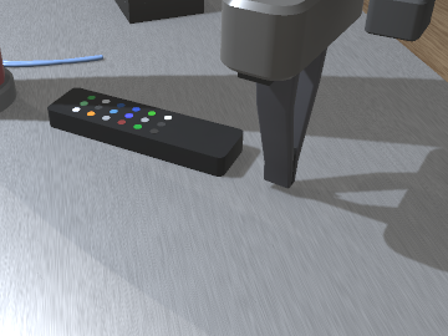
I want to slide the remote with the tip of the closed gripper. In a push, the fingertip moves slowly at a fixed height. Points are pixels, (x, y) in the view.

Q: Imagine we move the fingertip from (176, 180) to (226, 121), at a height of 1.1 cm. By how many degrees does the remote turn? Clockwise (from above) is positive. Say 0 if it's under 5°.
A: -36
